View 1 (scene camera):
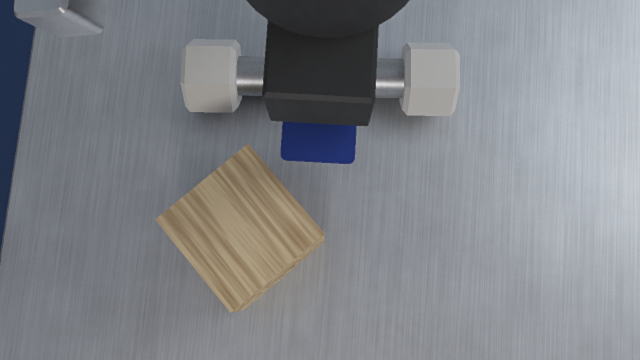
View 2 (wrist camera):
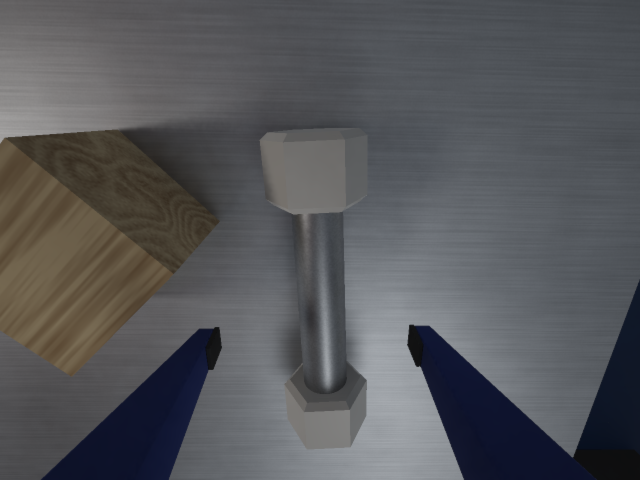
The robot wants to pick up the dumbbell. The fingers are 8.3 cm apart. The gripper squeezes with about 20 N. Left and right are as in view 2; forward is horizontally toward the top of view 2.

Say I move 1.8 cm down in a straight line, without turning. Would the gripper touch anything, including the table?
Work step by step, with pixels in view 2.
Path of the gripper's tip: [314, 335] to [314, 313]
Height above the table: 4.5 cm to 2.7 cm
Nothing is in the way.
Answer: No
